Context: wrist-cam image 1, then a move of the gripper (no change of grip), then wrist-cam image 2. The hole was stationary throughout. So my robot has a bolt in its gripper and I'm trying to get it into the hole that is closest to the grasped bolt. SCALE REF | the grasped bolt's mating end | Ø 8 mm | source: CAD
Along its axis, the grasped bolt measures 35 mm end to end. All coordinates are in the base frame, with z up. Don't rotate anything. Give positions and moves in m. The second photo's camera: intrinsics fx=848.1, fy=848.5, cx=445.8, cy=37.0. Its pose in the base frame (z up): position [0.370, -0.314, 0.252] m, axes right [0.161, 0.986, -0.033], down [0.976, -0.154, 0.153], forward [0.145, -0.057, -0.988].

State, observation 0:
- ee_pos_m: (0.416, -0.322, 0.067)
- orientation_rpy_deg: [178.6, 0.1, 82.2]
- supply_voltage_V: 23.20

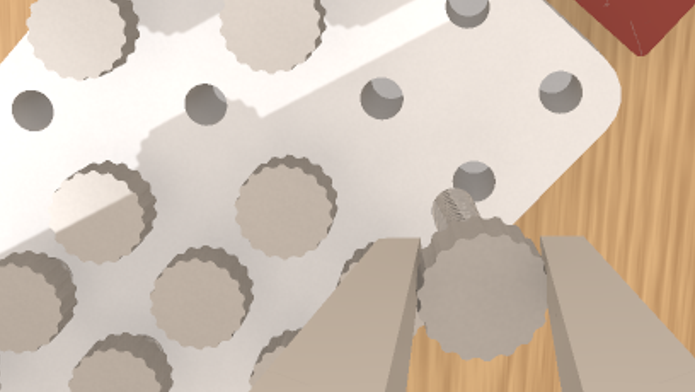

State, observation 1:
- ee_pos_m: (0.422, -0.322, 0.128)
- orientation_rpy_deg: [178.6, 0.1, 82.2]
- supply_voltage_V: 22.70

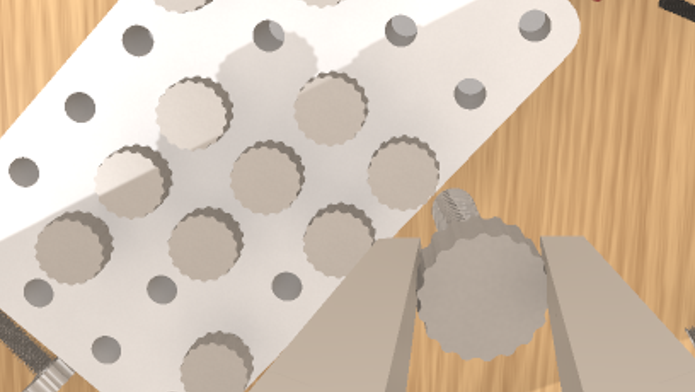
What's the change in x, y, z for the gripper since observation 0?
(0.006, 0.000, 0.061)

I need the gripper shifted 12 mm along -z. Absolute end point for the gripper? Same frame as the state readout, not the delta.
(0.422, -0.322, 0.116)

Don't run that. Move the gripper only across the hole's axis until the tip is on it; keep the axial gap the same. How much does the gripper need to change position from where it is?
(-0.001, 0.003, 0.000)
